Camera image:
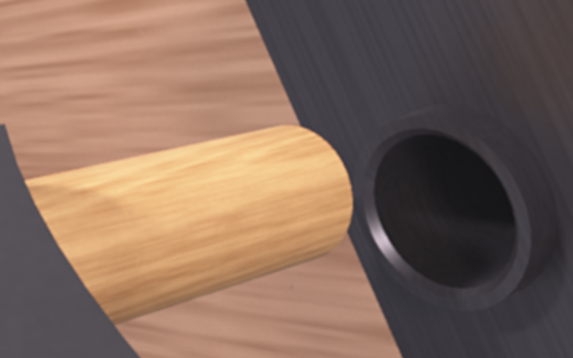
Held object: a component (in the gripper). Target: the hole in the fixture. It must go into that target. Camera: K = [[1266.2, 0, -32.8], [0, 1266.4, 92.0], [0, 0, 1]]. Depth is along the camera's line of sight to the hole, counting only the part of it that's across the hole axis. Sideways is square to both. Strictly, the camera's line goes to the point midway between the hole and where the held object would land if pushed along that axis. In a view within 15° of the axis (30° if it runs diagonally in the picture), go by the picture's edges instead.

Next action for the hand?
Swing the component's rear end 5 degrees toward the bottom of the picture and 8 degrees further from the camera, pivoting on its tip. Move the component 11.1 mm toward the bottom of the picture and 5.2 mm nearer to the camera. Then push it straight in.

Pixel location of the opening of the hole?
(436, 214)

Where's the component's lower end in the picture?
(301, 190)

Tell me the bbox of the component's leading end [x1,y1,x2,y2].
[258, 137, 348, 243]

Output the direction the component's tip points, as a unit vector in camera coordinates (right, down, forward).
[0.77, -0.12, 0.62]

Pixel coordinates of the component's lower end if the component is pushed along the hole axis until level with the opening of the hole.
(374, 158)

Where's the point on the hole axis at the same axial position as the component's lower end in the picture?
(363, 250)
